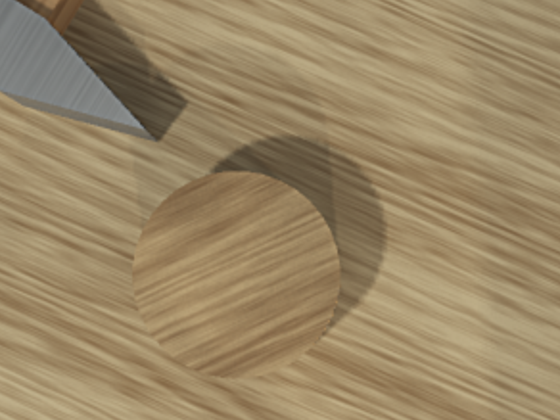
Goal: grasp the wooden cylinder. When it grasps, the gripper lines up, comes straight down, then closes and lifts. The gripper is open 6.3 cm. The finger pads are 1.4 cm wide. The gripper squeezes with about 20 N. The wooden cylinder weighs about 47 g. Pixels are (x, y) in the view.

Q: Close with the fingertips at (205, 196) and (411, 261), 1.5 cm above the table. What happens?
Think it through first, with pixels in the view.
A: Way in: a finger hits the wooden cylinder at (190, 213).
Answer: A finger hits the wooden cylinder on the way in.
